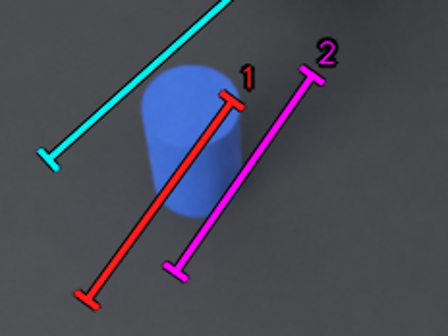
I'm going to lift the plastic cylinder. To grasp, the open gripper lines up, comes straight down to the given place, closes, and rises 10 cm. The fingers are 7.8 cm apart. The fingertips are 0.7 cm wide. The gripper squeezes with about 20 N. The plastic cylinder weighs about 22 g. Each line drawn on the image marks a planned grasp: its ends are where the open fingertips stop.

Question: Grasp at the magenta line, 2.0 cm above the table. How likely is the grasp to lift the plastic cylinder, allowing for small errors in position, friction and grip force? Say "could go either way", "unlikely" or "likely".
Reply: unlikely
